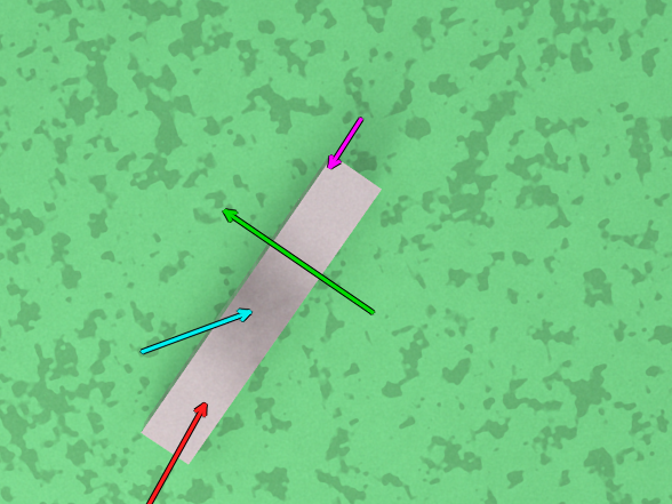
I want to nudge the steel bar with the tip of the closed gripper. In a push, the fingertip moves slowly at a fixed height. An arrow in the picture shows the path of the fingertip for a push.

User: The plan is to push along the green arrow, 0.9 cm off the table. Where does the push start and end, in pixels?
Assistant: From (372, 312) to (225, 211)

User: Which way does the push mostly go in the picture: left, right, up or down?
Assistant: left

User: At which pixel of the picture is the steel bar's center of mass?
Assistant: (258, 310)

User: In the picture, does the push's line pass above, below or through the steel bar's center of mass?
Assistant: Above it

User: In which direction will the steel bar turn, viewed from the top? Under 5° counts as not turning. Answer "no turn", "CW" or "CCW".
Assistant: CCW
